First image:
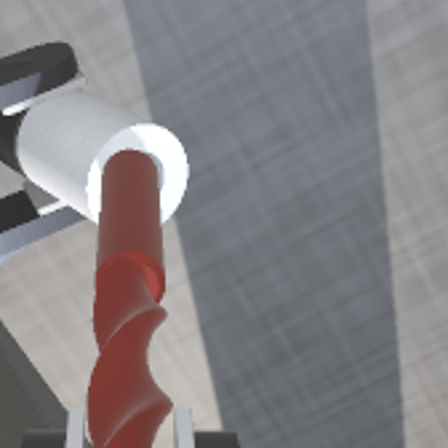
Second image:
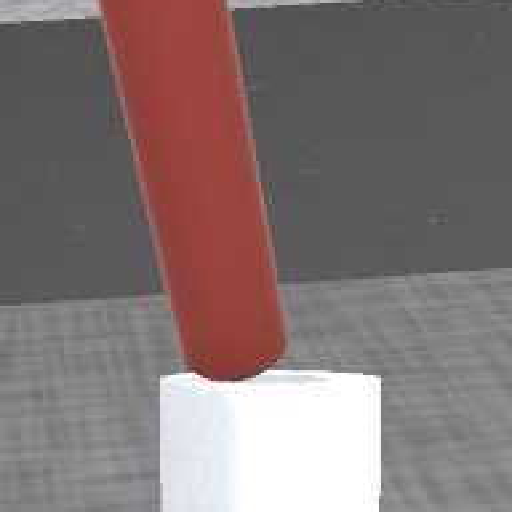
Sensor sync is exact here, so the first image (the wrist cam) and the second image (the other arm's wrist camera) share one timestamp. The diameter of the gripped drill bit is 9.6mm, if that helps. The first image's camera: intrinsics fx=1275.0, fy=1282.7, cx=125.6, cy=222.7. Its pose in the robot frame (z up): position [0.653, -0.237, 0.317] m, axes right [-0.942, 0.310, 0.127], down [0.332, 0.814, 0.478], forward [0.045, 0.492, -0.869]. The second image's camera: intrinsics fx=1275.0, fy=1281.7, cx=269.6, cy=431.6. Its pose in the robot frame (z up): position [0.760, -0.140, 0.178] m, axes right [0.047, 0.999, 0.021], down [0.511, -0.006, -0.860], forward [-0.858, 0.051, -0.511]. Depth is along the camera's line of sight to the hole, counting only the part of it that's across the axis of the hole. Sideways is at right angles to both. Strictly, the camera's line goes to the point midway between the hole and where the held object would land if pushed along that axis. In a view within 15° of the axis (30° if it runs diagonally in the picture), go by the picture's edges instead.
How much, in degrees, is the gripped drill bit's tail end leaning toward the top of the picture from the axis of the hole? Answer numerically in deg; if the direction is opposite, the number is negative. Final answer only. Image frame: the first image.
-16
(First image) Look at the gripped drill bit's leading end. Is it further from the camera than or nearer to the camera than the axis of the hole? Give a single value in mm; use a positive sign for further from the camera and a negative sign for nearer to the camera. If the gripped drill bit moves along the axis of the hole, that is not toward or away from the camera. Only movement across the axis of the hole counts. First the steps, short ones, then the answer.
The first image: leading end at [130, 174], hole at [138, 181]
The second image: leading end at [237, 357], hole at [270, 378]
Let g be the gap along the axis, d the offset away from the first image's camera, and s the offset downward in the first image
s ≈ -0.2 mm
In the first image it looks -1.8 mm out along the axis: 0.57 g + 0.82 d = -1.8
In the second image it looks 1.9 mm out along the axis: 1.0 g + 0.05 d - 0.06 s = 1.9
Solving: g = 2.1 mm, d = -3.6 mm
=> -3.6
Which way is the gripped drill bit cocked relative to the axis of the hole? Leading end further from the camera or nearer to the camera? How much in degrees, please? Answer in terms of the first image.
Further, 26 degrees
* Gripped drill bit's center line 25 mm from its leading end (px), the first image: [130, 225]
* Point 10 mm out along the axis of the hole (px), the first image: [168, 197]
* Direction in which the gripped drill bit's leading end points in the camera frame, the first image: [0.00, -0.34, 0.94]
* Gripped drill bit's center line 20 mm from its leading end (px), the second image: [193, 148]
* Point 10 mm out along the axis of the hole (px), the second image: [270, 267]
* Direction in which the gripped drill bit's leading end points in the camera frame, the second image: [0.16, 0.80, 0.57]
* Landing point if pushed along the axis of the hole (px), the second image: [237, 380]
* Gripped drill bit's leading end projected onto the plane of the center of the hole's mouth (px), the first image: [124, 171]
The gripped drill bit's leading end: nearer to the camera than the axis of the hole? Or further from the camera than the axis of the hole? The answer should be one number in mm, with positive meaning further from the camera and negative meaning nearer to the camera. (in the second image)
-2.0
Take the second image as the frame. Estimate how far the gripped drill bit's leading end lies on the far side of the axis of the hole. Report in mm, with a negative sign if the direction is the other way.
-2.0
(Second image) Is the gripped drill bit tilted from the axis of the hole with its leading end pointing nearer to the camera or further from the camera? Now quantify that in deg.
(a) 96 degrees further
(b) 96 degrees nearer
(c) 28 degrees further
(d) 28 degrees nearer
c
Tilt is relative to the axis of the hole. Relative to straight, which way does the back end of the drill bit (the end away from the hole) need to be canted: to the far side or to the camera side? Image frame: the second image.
Far side
